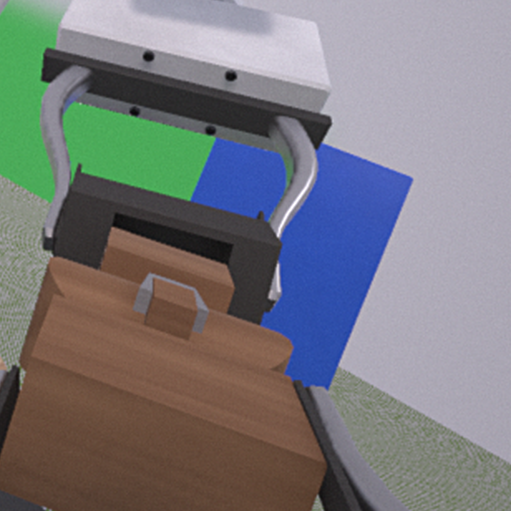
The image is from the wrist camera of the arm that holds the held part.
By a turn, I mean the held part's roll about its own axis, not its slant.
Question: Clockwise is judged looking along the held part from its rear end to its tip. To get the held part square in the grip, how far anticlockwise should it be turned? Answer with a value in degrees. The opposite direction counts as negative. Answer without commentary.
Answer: 18
